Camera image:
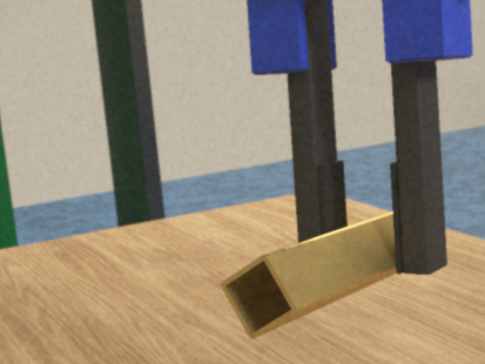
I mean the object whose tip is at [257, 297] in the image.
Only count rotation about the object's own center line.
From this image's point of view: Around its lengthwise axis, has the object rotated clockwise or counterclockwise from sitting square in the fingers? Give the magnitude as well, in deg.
Counterclockwise, 30°

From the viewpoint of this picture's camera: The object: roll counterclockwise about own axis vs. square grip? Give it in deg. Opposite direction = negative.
30

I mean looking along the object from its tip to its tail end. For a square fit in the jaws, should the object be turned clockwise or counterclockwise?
Clockwise
